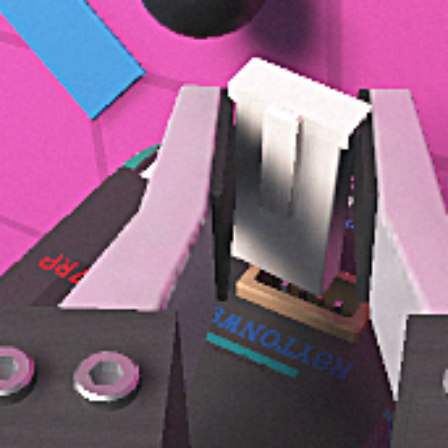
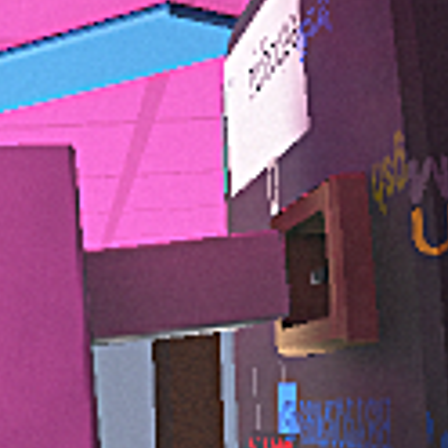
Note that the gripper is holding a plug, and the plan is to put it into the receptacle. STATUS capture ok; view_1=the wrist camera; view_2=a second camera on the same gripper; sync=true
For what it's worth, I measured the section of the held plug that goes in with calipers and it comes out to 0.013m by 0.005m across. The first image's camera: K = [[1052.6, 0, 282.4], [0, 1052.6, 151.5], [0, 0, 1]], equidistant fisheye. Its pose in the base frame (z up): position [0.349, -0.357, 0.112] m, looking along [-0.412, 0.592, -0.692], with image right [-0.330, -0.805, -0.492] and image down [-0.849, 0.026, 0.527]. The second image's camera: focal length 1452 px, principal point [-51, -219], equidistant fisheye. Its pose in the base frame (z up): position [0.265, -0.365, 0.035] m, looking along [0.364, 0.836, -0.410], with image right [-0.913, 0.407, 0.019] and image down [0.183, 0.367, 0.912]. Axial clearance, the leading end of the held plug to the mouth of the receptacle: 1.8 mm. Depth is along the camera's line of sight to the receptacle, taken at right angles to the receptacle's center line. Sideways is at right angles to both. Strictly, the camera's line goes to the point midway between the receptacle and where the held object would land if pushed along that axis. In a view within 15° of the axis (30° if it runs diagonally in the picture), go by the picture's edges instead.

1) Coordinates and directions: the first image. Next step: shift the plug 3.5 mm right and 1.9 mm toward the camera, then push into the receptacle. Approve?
No. Swing the plug's back end 3° left and 6° away from the camera, pivoting on its leading end. Then make that move, and guide it straight in.

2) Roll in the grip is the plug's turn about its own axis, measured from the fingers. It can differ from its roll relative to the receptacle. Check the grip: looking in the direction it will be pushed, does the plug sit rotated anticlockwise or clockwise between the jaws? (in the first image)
It sits rotated clockwise between the jaws.

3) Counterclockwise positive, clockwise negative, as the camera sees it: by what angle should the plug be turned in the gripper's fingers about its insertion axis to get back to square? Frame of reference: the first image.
29°

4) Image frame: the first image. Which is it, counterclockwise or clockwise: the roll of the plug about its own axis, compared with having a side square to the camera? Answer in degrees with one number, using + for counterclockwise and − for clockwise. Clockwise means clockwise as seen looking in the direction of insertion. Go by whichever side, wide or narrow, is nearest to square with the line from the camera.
-26
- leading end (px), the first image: [283, 263]
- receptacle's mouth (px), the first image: [311, 284]
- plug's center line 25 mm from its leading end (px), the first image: [298, 112]
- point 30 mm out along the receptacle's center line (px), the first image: [318, 82]
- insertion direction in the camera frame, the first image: [-0.01, 0.79, 0.61]
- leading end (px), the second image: [256, 281]
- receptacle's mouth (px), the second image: [300, 273]
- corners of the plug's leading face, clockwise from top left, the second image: [223, 252], [284, 226], [295, 315], [232, 329]
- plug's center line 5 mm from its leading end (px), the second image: [175, 292]
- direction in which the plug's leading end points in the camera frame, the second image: [0.99, -0.05, 0.11]
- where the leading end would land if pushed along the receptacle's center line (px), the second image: [286, 279]
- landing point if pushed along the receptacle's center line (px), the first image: [283, 273]
